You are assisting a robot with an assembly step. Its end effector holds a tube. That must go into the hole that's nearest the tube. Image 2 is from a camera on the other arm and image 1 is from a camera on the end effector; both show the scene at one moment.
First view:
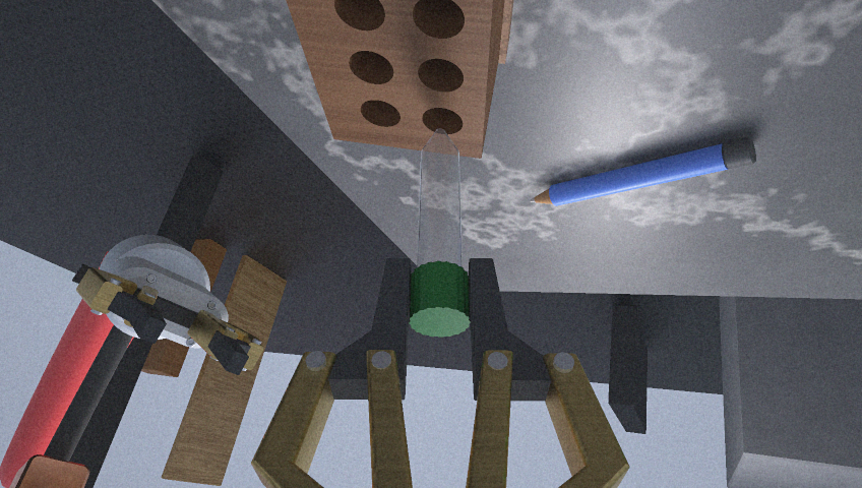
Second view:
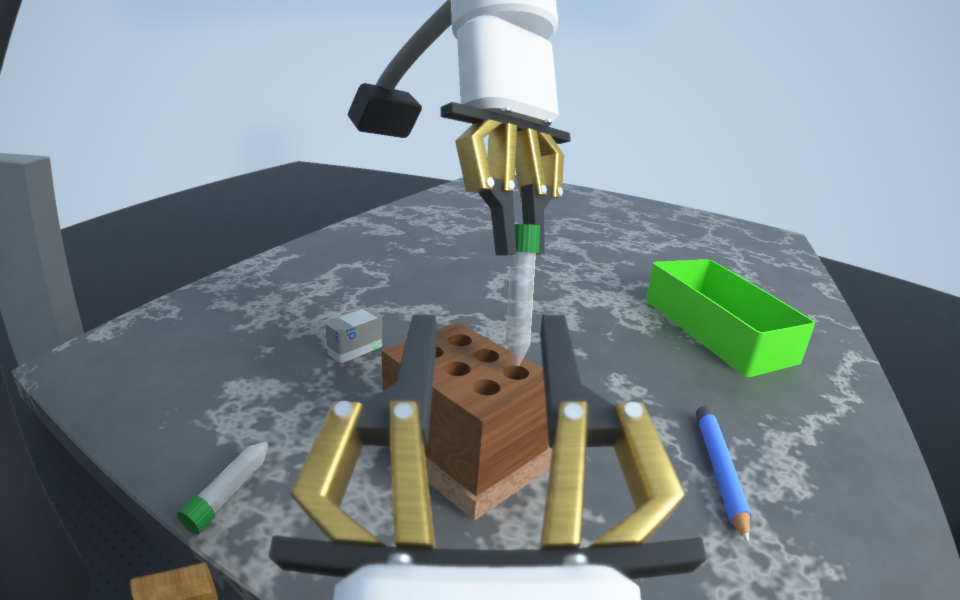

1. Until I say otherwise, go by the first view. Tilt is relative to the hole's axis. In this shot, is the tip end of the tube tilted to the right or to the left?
It's tilted to the left.
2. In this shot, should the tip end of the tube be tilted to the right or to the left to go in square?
It should be tilted to the right.
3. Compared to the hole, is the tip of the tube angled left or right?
Left.
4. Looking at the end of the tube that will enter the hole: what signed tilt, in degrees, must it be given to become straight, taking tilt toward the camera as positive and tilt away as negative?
14°
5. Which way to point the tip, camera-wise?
Toward the camera.
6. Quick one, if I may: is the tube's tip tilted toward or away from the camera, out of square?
Away
